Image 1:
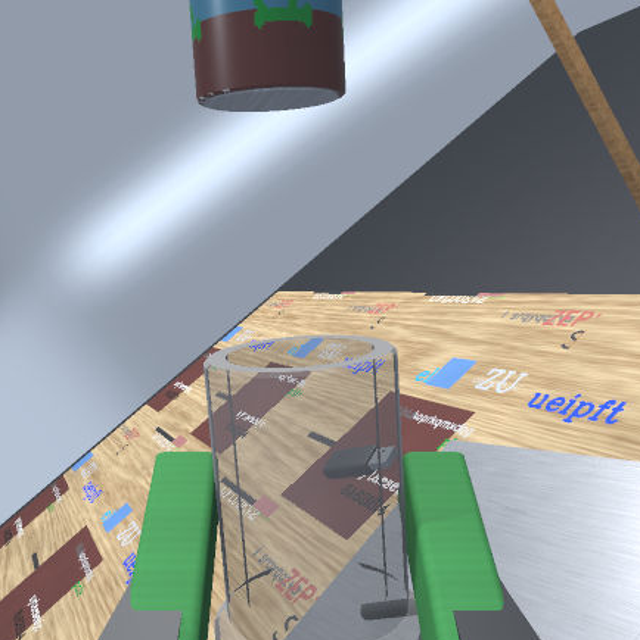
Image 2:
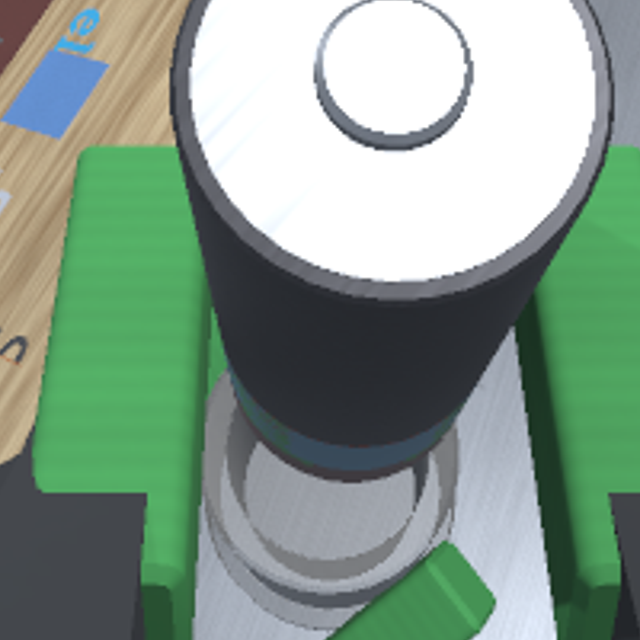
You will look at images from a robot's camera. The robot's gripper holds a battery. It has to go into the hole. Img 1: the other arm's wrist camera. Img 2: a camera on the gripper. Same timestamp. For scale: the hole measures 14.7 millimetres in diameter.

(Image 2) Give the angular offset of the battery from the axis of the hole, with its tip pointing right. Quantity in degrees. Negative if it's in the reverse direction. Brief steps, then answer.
Tip at (349, 357)
50 mm back along its center line: (392, 78)
If it were straight, that would be at (357, 74)
The difference has a component of 34.5 px right
At about 31.39 px/mm, that's 34.5 / 31.39 = 1.1 mm
Its tail end leans asin(1.1 / 50) = 1° that way, so its tip points left
=> -1
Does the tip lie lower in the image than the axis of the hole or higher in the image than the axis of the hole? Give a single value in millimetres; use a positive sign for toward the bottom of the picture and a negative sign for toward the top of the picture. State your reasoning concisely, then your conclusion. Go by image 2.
Tip at (349, 357), hole at (327, 450)
Gap along the axis ≈ 24.1 mm
Pushed straight in, it lands at (347, 416)
Its miss has a component of 33.3 px toward the top of the picture
Scale that way ≈ 14.39 px/mm
Offset = 33.3 / 14.39 = 2.3 mm
=> -2.3
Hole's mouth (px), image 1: (299, 351)
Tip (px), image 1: (271, 101)
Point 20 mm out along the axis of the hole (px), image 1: (284, 142)
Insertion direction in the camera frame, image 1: [0.08, 0.98, 0.19]
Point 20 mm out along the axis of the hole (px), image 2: (325, 407)
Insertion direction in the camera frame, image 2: [0.02, 0.43, 0.90]
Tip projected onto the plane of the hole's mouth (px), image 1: (290, 347)
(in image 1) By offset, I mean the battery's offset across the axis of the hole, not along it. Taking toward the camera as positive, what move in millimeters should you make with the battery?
2.6 mm
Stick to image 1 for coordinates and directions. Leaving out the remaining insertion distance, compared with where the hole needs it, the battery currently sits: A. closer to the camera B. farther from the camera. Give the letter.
B
